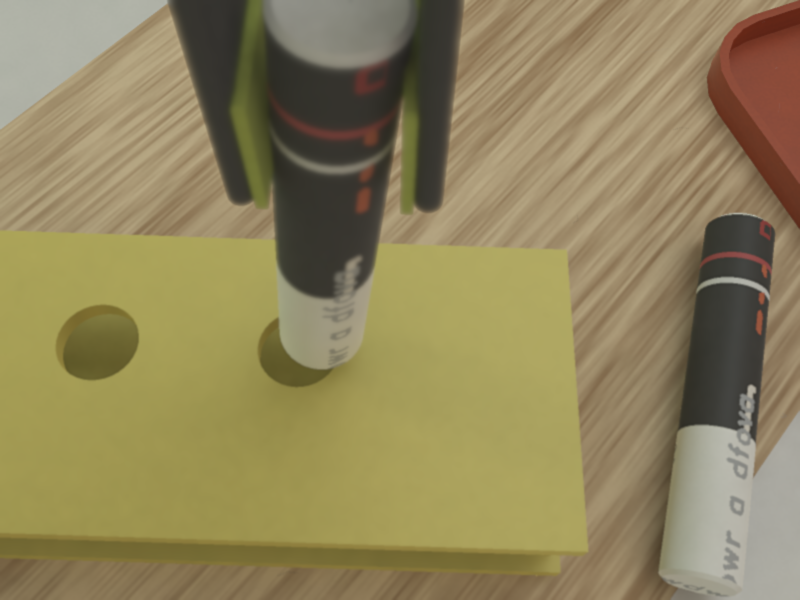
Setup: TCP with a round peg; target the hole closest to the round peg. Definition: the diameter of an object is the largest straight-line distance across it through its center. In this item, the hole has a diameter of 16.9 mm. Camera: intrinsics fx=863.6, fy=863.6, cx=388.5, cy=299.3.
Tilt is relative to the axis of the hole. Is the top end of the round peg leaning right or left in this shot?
Right.
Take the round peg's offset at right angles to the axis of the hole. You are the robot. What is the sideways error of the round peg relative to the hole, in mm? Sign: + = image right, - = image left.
+5.1 mm
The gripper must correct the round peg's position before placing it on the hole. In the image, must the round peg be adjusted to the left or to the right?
To the left
